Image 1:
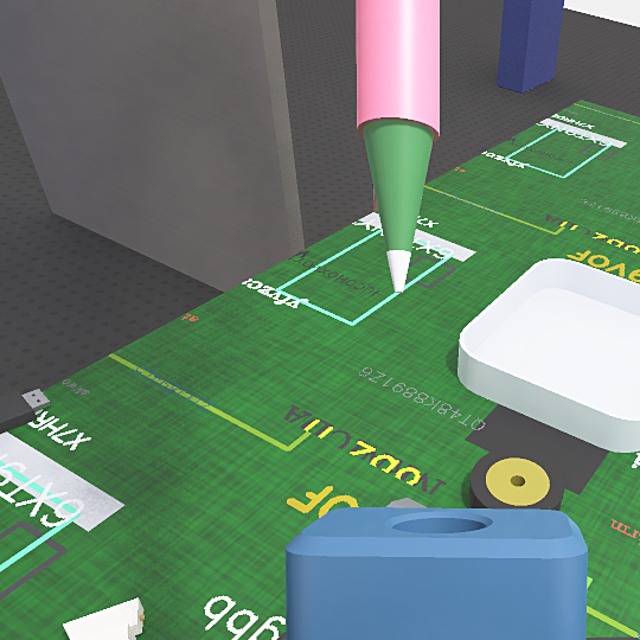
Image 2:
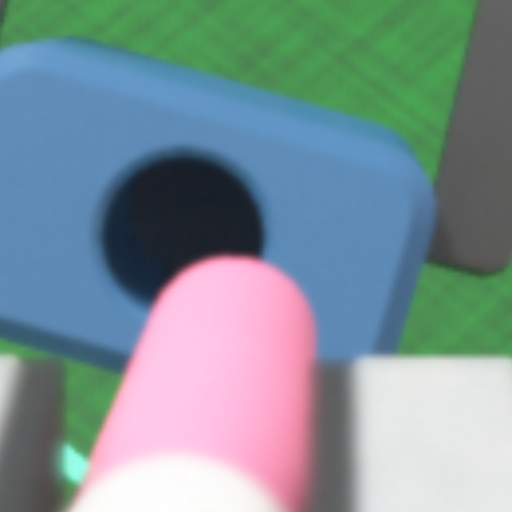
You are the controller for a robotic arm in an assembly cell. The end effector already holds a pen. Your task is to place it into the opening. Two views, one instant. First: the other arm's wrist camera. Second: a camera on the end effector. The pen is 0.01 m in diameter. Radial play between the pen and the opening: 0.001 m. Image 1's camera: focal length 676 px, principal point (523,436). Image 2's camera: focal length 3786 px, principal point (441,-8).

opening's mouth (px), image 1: (439,521)
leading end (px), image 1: (398,292)
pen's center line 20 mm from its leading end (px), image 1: (398,128)
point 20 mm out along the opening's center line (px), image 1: (440,363)
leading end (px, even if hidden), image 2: (240,307)
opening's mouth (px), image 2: (182,238)
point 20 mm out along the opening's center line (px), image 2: (171,258)
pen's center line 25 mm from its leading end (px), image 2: (230,353)
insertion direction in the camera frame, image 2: [-0.03, 0.00, 1.00]
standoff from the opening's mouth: 28.9 mm
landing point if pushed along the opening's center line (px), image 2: (249,274)
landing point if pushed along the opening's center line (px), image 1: (399,519)
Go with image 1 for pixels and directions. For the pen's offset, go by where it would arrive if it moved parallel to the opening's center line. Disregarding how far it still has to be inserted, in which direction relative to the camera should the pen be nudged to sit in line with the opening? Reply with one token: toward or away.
toward
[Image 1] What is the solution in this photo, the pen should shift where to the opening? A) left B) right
B
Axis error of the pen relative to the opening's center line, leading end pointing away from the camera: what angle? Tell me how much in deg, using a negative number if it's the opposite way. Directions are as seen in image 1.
-1.3
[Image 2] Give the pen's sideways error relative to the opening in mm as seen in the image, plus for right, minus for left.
+4.8 mm
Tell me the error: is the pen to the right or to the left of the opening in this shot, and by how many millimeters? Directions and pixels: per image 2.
To the right, 4.8 millimeters
